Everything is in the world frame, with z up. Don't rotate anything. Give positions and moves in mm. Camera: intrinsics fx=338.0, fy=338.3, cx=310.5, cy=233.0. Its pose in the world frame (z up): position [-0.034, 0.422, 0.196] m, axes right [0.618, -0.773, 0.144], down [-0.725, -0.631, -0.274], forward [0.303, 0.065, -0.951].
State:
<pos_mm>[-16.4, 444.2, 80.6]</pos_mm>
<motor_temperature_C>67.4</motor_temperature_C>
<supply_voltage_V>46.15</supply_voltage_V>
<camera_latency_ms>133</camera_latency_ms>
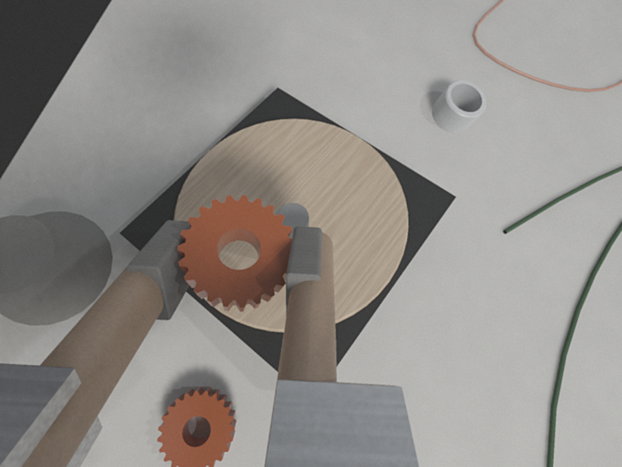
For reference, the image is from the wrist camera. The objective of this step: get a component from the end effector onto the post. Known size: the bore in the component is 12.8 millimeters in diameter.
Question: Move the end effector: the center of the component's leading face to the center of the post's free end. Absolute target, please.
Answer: [7.9, 440.6, 77.3]
